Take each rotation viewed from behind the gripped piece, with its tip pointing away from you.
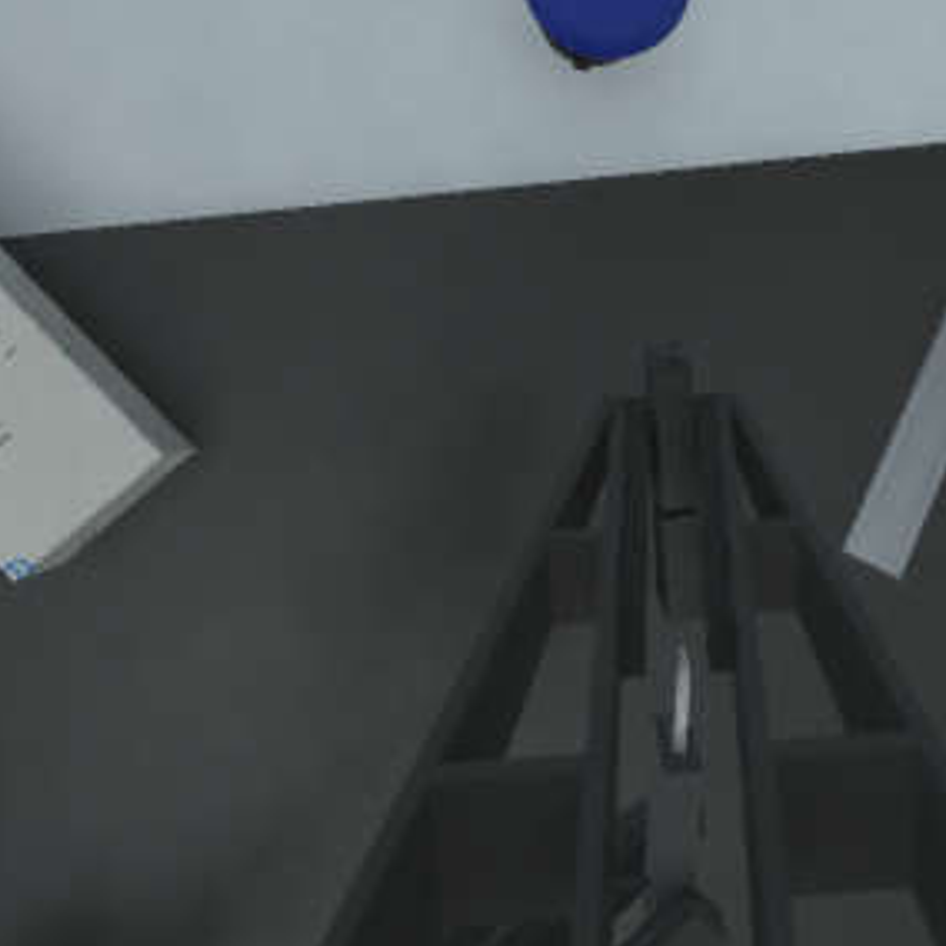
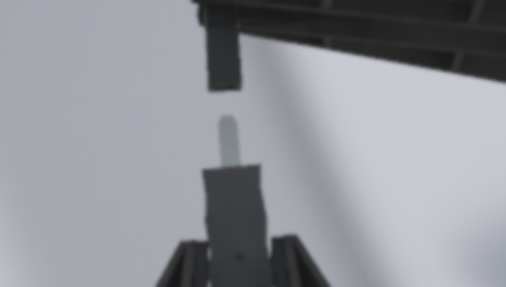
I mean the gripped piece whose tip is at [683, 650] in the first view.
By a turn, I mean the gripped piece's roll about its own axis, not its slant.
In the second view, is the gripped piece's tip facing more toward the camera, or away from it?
away
